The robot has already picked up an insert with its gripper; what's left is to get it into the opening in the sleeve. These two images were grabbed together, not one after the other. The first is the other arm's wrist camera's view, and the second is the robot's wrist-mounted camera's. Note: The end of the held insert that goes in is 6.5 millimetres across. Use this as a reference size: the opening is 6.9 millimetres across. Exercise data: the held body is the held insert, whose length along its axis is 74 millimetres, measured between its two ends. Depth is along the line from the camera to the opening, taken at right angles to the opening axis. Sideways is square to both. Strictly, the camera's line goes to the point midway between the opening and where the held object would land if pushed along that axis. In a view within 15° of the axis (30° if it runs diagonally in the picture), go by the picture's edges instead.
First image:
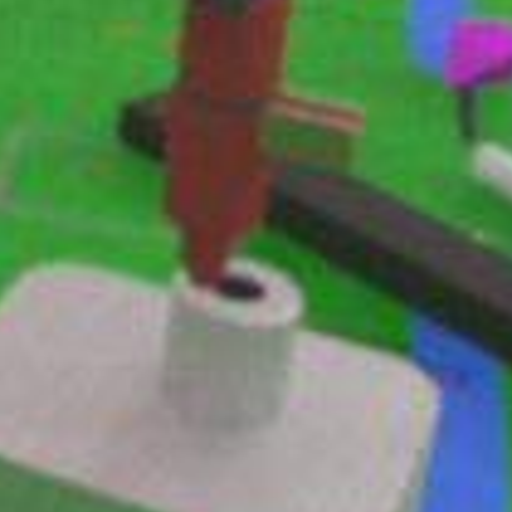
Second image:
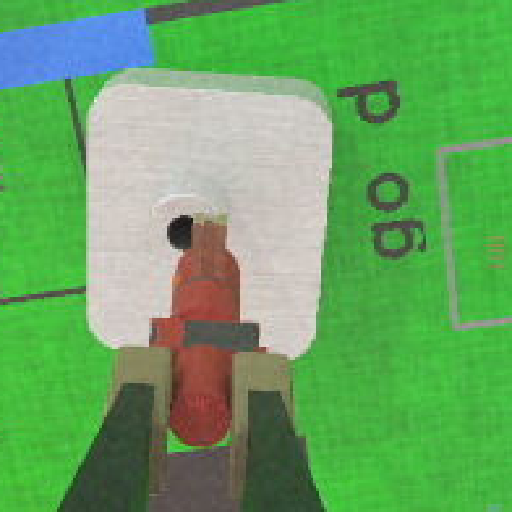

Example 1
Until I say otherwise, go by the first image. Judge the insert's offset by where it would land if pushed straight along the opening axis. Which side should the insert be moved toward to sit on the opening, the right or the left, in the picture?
right
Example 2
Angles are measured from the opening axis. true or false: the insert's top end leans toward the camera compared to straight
true
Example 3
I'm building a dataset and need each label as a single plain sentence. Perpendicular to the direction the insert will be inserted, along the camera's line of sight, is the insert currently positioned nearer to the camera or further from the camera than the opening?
It is positioned nearer to the camera.
